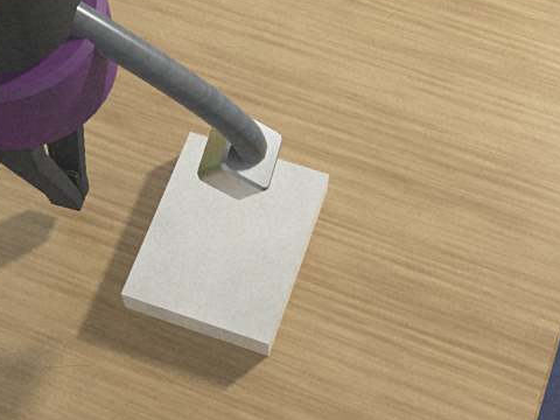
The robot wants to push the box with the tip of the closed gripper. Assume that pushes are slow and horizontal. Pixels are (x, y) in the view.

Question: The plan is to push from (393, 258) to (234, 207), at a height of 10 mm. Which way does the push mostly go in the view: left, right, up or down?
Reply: left

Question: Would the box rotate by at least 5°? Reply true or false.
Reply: true
